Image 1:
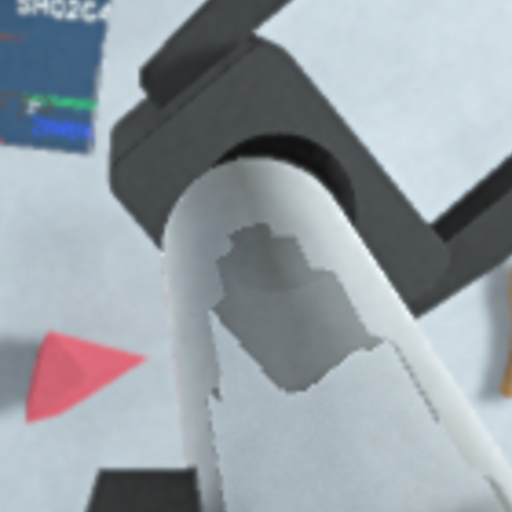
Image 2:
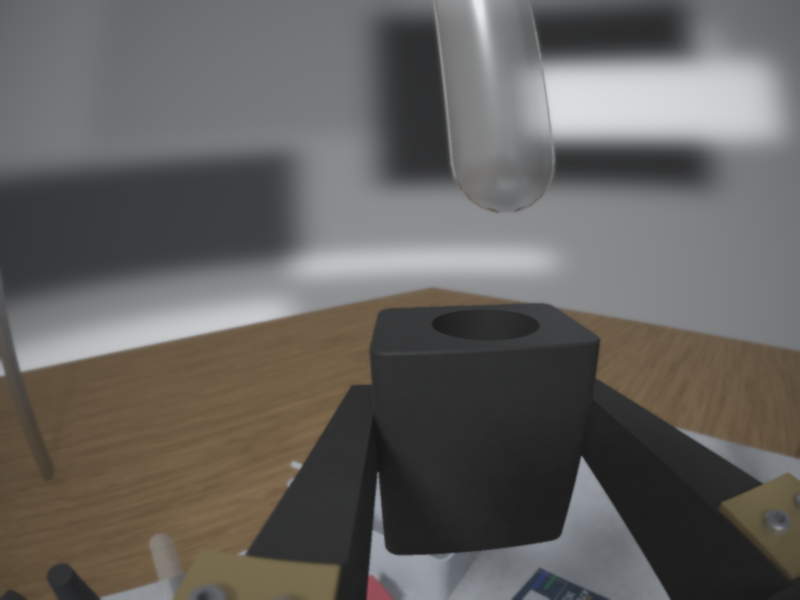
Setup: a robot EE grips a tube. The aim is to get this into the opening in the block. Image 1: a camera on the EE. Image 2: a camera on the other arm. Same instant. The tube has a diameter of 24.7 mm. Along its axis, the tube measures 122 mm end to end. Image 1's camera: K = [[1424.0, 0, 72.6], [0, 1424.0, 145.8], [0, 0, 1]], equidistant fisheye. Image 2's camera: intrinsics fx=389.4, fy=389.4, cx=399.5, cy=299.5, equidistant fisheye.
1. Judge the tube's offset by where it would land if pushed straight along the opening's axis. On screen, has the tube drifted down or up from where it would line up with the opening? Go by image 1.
Up
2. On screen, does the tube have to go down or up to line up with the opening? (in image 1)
Down
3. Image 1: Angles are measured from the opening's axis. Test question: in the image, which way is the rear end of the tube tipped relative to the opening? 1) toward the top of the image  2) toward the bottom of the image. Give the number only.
2
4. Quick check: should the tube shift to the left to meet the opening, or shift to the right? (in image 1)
It should shift to the right.
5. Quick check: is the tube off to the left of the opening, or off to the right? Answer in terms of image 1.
It's off to the left.
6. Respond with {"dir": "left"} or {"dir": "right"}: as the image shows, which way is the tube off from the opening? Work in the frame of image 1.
{"dir": "left"}
